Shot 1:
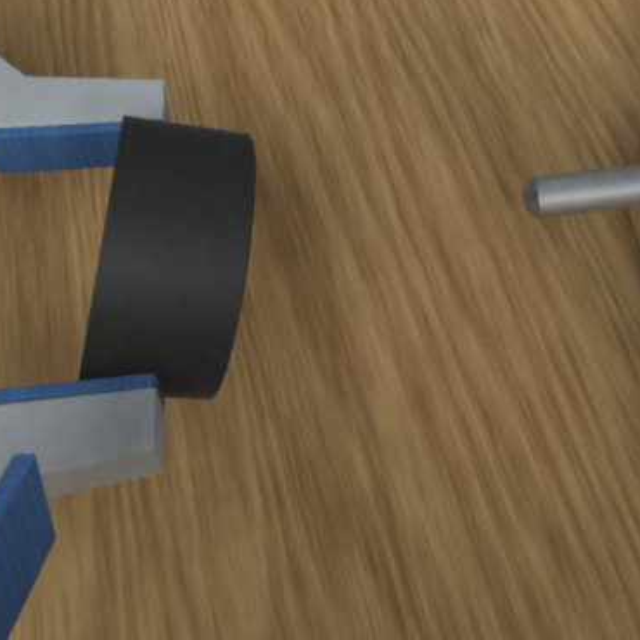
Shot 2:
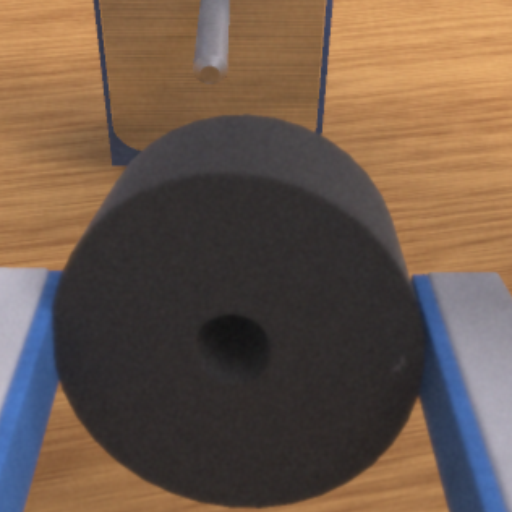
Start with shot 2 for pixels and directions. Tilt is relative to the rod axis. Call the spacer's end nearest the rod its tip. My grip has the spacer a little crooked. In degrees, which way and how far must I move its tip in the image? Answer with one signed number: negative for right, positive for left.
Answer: 5°

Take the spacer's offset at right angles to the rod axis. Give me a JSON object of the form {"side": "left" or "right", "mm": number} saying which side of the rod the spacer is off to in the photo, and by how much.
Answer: {"side": "right", "mm": 6.2}

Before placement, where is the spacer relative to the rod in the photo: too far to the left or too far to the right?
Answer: It's too far to the right.

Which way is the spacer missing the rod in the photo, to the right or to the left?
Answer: It's missing it to the right.

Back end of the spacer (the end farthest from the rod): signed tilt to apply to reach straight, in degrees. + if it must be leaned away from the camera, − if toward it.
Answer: 18°

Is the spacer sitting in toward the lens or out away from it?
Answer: in

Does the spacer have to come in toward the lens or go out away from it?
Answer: out
